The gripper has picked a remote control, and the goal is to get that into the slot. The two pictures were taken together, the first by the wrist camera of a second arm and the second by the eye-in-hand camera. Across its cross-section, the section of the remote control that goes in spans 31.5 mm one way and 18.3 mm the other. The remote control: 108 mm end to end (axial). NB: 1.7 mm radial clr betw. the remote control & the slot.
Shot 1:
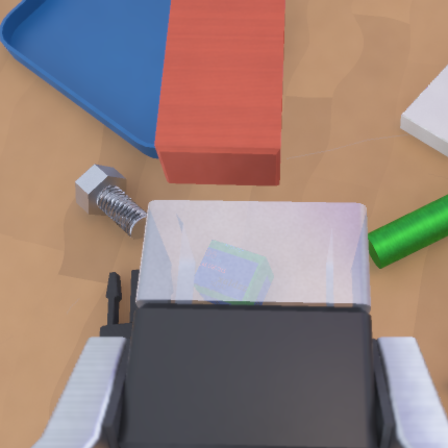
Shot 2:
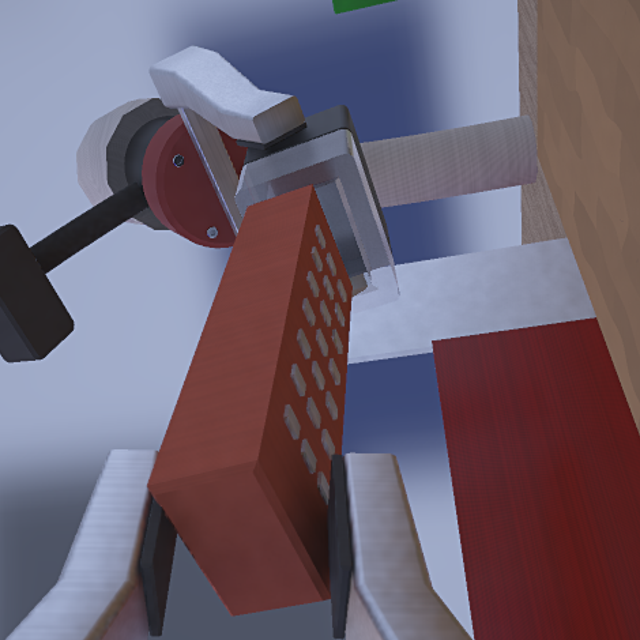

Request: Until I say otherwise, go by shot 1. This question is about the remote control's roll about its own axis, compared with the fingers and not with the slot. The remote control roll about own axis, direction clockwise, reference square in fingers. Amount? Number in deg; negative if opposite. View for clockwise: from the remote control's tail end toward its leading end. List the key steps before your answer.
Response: Across its leading end, its midline runs from (164, 168) to (275, 171)
Square in the fingers, that would run from (172, 179) to (271, 159)
So it's rolled about 23° counterclockwise
Answer: -23
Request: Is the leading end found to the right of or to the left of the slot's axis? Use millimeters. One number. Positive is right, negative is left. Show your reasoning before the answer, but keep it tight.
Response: Leading end at (220, 169), slot at (259, 239)
Gap along the axis ≈ 19.9 mm
Pushed straight in, it lands at (215, 236)
Its miss has a component of 44.2 px left
Scale that way ≈ 4.0 px/mm
Offset = 44.2 / 4.0 = 11.0 mm
Answer: -11.0
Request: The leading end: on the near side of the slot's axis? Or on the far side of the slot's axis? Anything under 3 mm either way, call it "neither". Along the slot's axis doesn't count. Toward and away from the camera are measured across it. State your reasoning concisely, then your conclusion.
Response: Shot 1: leading end at (220, 169), slot at (259, 239)
Shot 2: leading end at (301, 245), slot at (319, 248)
Let g be the gap along the axis, d the offset away from shot 1's camera, and s the offset to the right in shot 1
s ≈ -11.1 mm
In shot 1 it looks 18.0 mm out along the axis: 0.88 g - 0.47 d - 0.02 s = 18.0
In shot 2 it looks -4.9 mm across the axis (right is positive): 0.91 d + 0.42 s = -4.9
Solving: g = 20.1 mm, d = -0.3 mm
Answer: neither
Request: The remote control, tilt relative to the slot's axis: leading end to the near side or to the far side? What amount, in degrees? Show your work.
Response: Leading end at (220, 169)
50 mm back along its center line: (230, 19)
If it were straight, that would be at (230, 29)
The difference has a component of 9.9 px to the near side
At about 2.72 px/mm, that's 9.9 / 2.72 = 3.6 mm
Its tail end leans asin(3.6 / 50) = 4° that way, so its leading end points to the far side
Answer: 4° to the far side
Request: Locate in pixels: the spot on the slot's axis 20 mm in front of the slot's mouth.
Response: (262, 173)
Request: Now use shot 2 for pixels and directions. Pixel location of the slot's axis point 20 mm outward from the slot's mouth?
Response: (319, 278)
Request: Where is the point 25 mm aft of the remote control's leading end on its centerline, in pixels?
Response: (292, 290)
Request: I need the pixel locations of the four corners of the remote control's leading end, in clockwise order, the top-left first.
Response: (253, 206), (310, 187), (347, 282), (293, 298)
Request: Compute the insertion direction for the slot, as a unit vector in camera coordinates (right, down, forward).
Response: [0.04, -0.55, 0.84]
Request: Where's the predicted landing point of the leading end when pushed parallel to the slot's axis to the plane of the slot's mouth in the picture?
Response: (303, 217)
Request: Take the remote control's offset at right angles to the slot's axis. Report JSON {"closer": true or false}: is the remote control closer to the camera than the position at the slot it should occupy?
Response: {"closer": true}
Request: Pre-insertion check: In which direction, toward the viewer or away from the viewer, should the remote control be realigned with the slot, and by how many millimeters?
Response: Away from the viewer, 9.8 mm
